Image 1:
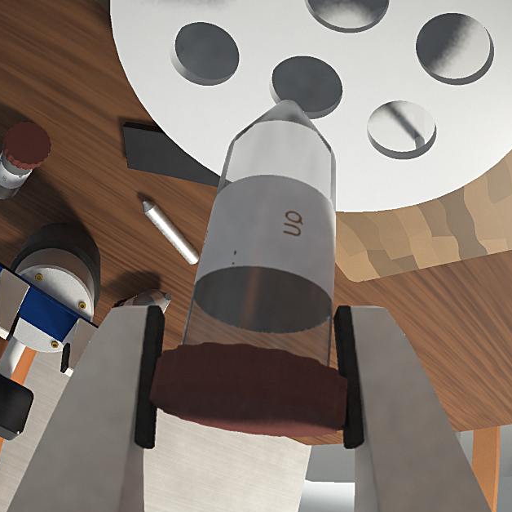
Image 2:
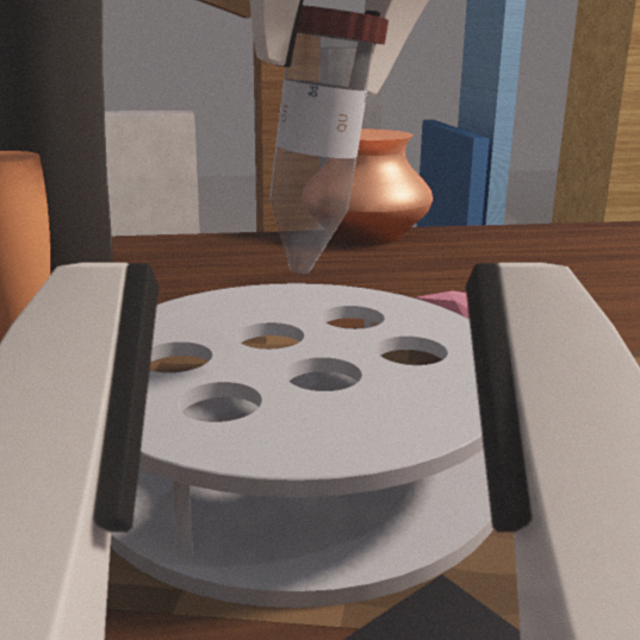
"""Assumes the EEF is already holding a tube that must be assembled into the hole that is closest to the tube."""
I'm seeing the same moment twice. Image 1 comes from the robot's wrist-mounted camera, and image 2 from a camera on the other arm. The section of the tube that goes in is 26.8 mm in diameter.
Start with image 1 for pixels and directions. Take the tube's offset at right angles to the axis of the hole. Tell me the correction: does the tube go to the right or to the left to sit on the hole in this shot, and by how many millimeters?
To the right, 3.2 millimeters

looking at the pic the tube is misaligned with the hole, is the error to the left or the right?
to the left

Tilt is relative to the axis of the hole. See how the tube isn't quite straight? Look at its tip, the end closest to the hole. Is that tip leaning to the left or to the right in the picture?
Left

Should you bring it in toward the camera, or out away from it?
Out away from it

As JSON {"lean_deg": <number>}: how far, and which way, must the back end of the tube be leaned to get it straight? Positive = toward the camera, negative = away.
{"lean_deg": 3}

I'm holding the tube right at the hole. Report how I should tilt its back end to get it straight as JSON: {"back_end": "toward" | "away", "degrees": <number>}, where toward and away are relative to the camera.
{"back_end": "toward", "degrees": 3}
